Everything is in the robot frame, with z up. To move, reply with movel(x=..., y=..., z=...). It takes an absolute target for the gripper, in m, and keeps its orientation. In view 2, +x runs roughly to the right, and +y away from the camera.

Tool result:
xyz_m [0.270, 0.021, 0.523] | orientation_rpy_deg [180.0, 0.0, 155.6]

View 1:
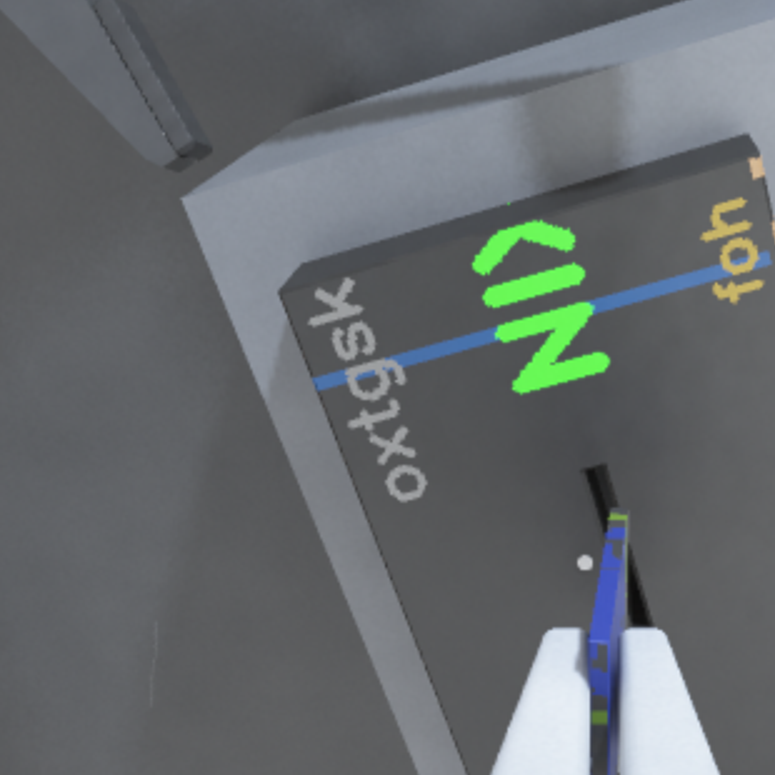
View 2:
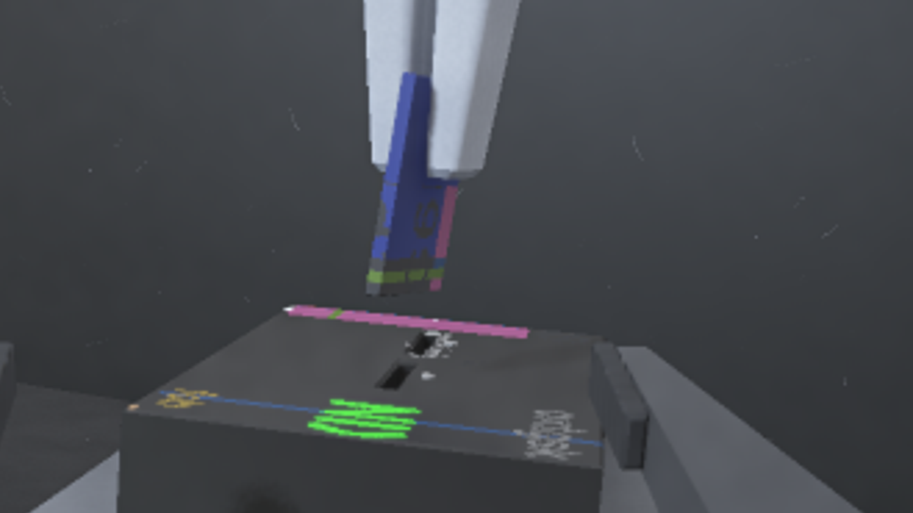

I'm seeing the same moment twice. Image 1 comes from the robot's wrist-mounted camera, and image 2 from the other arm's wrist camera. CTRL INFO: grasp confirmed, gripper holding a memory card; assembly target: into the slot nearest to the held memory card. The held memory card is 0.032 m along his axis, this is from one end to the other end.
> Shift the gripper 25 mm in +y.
movel(x=0.270, y=0.046, z=0.523)

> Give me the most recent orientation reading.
[180.0, 0.0, 155.6]
